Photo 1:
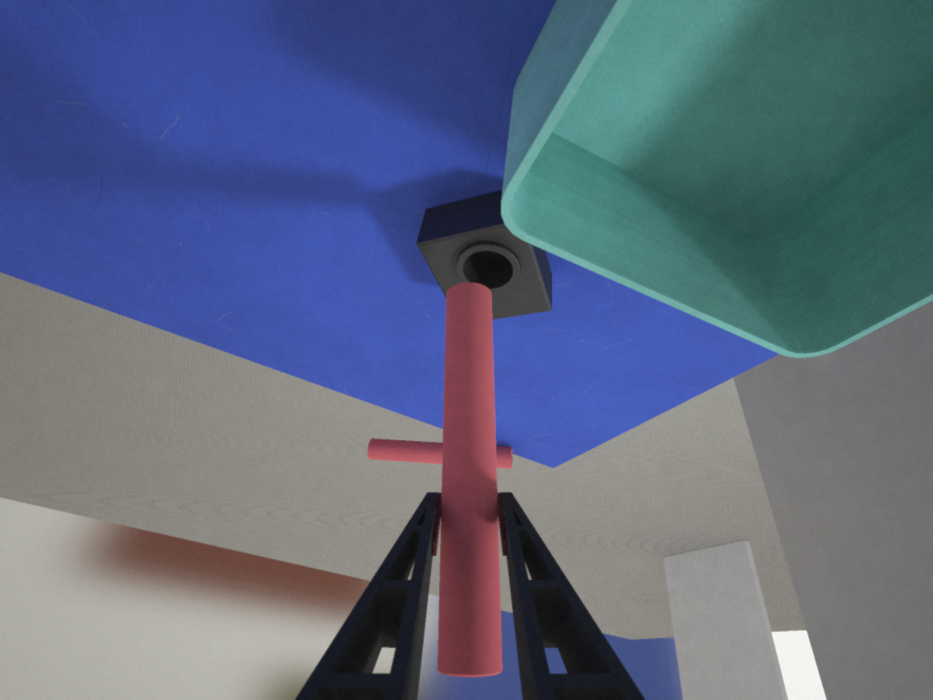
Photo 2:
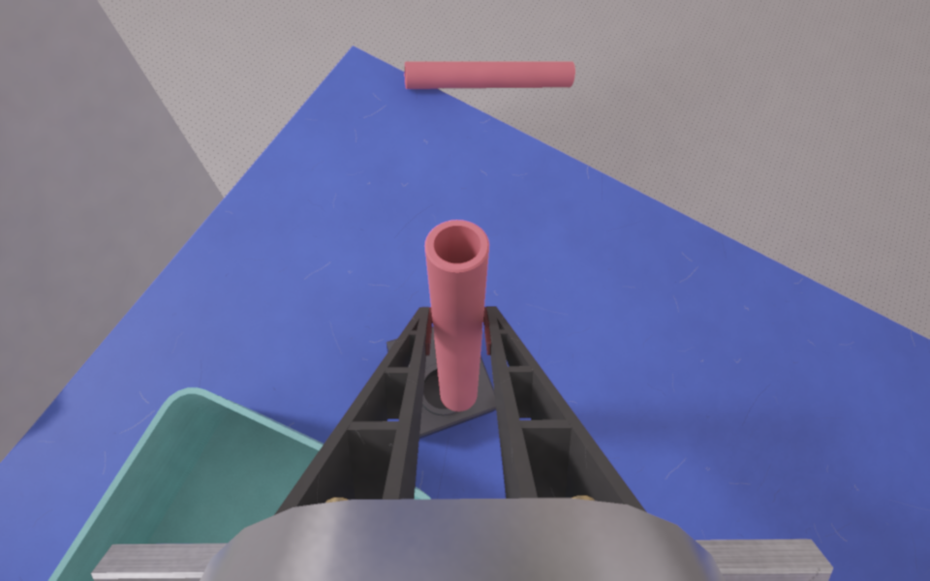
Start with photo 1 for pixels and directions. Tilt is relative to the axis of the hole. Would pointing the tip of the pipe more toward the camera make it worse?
Yes
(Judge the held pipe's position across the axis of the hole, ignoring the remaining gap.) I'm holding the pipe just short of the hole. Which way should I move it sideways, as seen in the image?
Right.
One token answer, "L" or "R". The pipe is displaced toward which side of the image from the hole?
L
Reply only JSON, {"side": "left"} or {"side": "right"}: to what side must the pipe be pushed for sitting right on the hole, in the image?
{"side": "right"}
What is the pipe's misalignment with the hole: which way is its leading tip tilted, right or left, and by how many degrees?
Left, 7 degrees
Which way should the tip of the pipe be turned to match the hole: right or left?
Right
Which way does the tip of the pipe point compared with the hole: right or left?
Left
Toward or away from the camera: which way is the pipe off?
Toward the camera
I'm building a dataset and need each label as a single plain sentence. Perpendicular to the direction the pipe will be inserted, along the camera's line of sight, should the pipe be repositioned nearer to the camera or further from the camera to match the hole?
It should be repositioned further from the camera.
